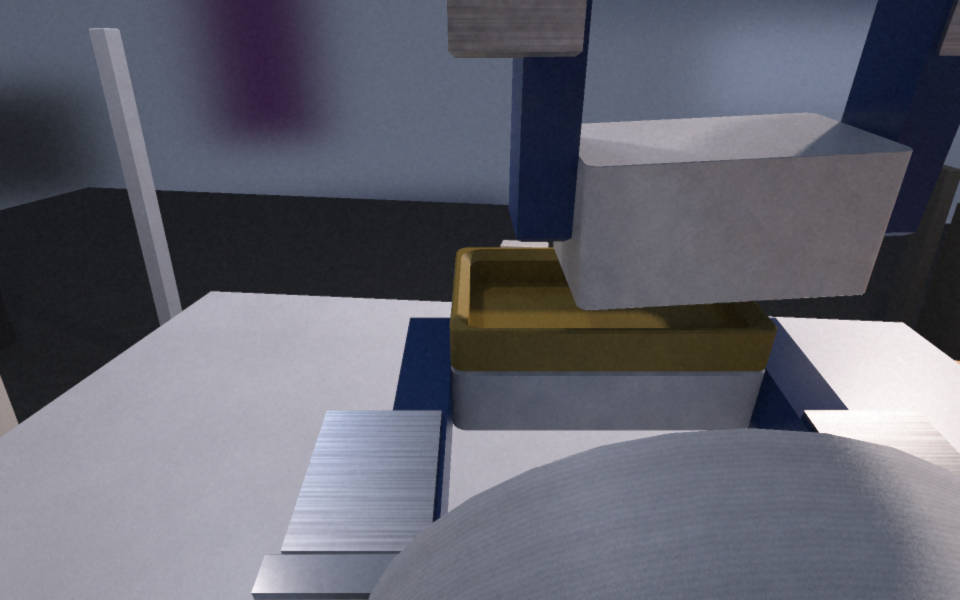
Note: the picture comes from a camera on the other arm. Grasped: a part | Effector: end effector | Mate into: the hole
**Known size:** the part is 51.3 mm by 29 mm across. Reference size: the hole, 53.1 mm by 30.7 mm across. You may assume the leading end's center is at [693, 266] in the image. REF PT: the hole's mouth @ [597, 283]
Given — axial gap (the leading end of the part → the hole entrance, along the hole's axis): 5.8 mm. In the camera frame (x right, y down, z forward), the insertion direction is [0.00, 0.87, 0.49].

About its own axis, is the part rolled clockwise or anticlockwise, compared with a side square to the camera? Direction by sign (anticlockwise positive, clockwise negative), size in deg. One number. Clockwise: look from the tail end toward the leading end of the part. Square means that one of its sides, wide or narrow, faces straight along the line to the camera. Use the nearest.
25
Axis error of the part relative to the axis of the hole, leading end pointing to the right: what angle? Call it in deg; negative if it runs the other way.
2
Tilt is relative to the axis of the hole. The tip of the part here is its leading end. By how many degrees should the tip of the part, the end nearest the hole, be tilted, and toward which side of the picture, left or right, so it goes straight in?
2° to the left
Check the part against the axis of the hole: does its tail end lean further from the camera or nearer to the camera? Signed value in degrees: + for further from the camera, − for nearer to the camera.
-1
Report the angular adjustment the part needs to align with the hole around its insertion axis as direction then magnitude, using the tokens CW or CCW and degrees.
CW 3
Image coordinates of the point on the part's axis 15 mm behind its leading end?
[706, 192]
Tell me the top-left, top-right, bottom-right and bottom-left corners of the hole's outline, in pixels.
[470, 252], [700, 252], [757, 322], [467, 322]
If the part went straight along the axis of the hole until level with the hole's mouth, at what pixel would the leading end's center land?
[688, 292]
